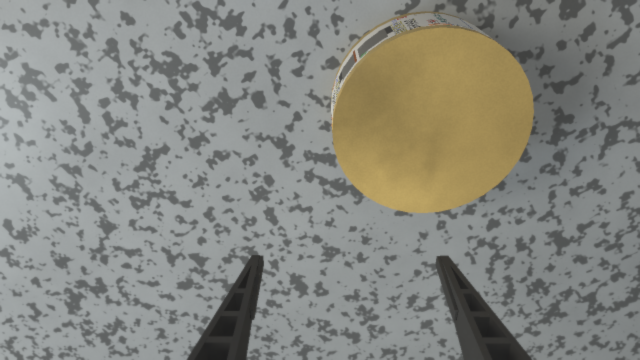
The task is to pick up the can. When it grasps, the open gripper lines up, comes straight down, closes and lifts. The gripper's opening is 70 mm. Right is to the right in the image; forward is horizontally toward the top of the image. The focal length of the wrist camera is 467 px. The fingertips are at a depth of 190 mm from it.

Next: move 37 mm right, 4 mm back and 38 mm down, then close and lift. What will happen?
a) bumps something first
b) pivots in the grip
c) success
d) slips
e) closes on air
e

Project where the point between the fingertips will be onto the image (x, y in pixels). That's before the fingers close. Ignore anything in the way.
(422, 217)

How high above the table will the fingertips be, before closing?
32 mm

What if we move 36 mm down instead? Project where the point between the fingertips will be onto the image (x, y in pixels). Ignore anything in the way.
(346, 211)

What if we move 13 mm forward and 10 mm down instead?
(349, 219)
